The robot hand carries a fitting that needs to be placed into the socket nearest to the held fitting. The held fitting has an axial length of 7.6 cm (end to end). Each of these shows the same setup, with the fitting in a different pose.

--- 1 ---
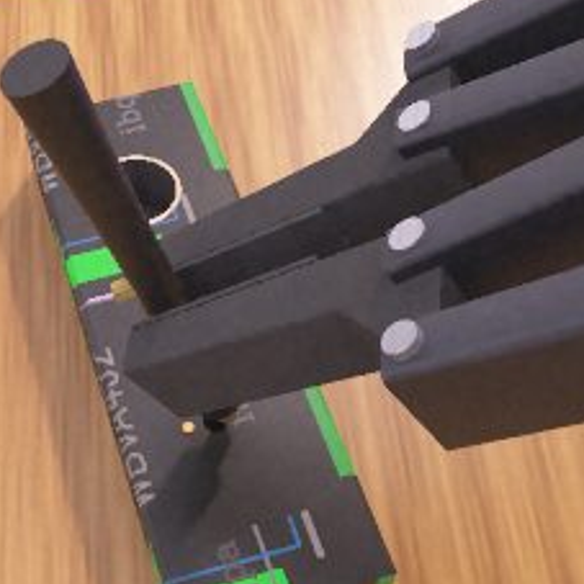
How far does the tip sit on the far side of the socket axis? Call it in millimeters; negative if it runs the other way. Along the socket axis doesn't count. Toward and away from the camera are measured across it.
-0.2

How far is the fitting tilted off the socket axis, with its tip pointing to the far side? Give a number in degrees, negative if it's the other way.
-2

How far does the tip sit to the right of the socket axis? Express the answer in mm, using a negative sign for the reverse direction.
2.3
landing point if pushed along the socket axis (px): x=229, y=421
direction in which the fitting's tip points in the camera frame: [0.32, 0.44, 0.84]
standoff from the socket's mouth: 2.4 mm

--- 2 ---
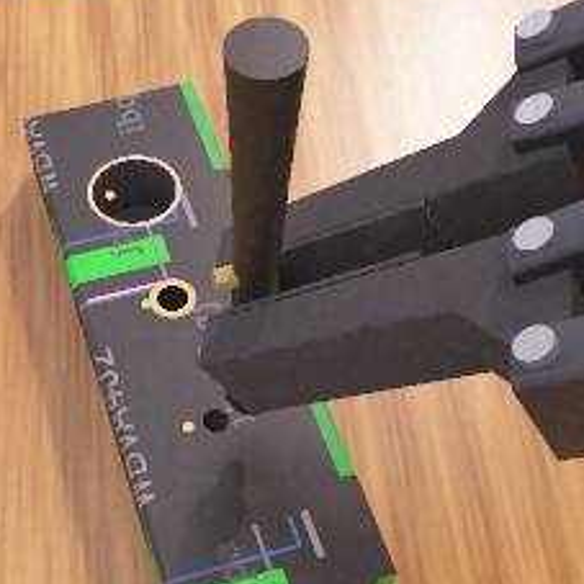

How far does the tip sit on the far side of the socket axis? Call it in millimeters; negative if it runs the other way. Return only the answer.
-1.1

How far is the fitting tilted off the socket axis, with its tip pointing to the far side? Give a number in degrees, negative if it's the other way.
2

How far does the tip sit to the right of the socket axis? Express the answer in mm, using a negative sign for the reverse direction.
6.2
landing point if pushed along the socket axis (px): x=249, y=426
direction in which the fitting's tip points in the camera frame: [0.02, 0.40, 0.92]
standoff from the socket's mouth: 6.3 mm

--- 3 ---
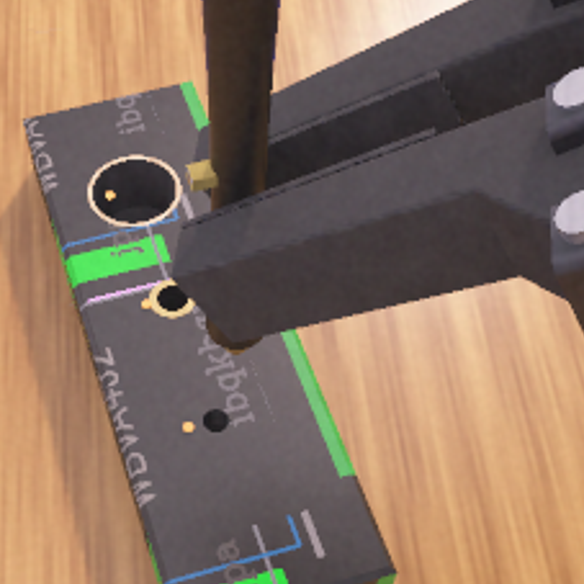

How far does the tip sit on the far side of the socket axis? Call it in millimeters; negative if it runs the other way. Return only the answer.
-3.5

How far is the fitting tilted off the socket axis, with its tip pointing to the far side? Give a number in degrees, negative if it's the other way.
3

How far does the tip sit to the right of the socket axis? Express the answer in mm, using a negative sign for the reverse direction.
3.3
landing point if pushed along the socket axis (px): x=234, y=437
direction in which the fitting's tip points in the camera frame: [0.02, 0.39, 0.92]
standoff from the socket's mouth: 28.4 mm

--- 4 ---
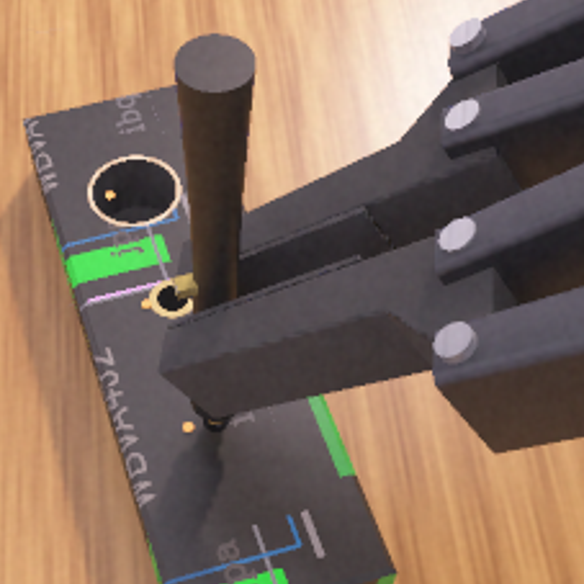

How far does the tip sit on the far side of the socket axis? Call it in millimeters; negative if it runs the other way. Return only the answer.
0.0

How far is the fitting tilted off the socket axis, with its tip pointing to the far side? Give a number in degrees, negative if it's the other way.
0

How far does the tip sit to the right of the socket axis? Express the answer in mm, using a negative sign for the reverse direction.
0.1
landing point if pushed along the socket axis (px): x=216, y=420
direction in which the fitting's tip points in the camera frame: [0.01, 0.43, 0.90]
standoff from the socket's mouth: 1.6 mm

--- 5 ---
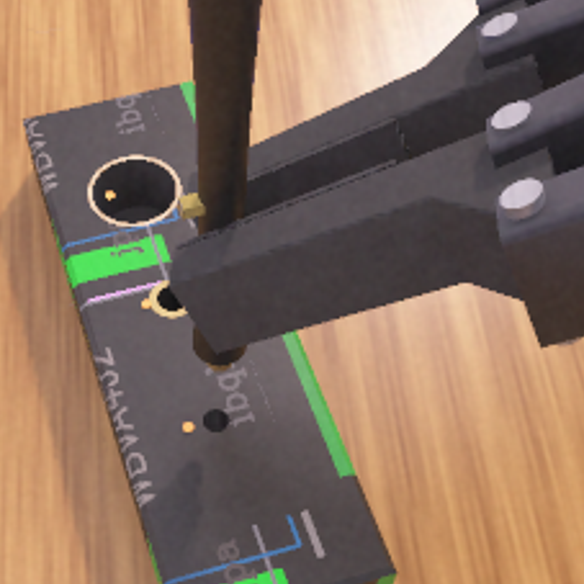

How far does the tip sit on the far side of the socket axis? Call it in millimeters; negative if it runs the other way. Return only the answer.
4.9

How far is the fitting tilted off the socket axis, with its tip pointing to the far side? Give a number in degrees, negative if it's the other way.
-2

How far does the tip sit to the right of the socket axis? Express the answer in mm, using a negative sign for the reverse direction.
0.7
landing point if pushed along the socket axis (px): x=219, y=397
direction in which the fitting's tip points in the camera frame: [0.00, 0.46, 0.89]
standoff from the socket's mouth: 11.0 mm

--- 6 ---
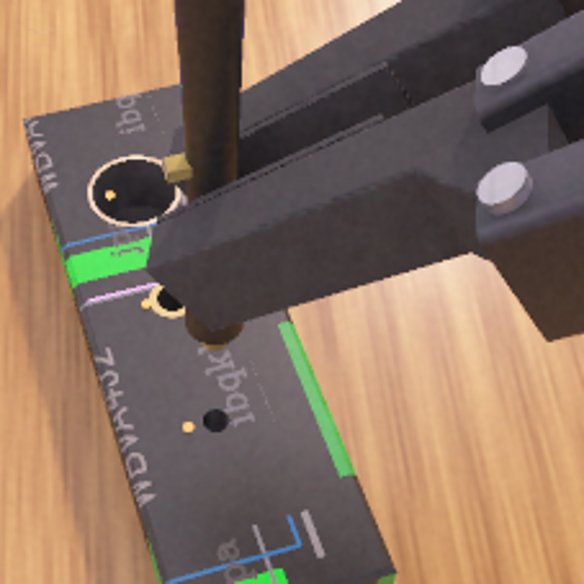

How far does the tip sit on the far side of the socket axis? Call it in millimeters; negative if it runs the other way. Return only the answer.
0.0

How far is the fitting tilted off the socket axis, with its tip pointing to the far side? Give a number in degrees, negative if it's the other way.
0

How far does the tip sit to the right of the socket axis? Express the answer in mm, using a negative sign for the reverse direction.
0.0
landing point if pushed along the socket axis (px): x=216, y=420
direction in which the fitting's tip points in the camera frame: [0.02, 0.43, 0.90]
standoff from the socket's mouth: 24.2 mm

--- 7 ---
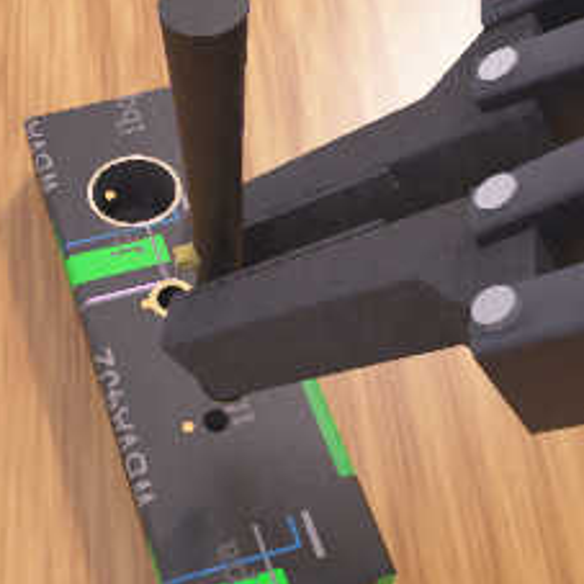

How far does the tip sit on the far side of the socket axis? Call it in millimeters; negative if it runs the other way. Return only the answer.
-2.5

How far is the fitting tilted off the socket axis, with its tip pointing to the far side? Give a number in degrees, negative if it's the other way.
2

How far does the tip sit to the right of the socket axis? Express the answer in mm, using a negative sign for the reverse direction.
2.1
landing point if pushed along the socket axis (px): x=227, y=432
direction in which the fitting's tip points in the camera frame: [0.05, 0.41, 0.91]
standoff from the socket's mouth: 12.1 mm

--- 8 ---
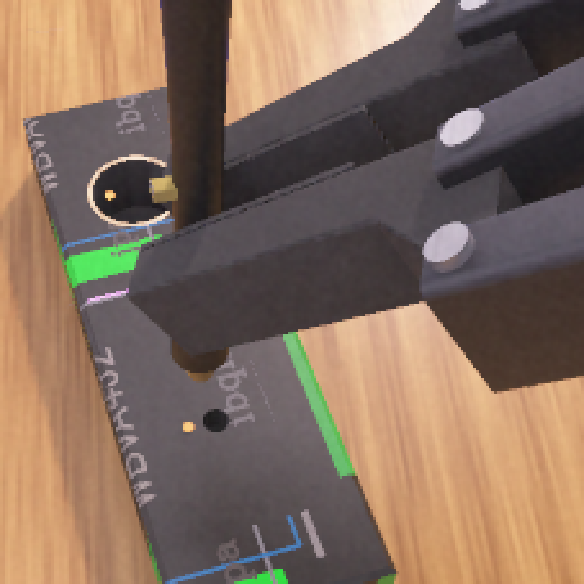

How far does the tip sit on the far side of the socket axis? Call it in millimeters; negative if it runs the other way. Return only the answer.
-2.6

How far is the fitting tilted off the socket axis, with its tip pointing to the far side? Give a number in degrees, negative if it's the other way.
-5

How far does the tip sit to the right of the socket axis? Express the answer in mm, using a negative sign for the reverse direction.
-2.5
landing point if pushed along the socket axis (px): x=202, y=433
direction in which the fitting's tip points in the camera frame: [0.00, 0.52, 0.86]
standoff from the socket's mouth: 19.2 mm
